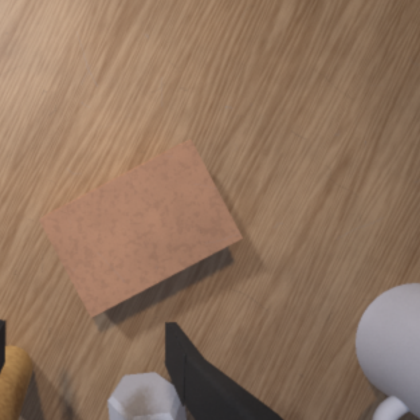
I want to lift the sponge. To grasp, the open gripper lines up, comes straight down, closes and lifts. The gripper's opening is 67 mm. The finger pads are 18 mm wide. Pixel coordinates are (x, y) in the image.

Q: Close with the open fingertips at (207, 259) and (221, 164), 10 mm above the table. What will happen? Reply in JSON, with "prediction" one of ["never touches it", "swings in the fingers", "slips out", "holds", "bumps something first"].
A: {"prediction": "slips out"}
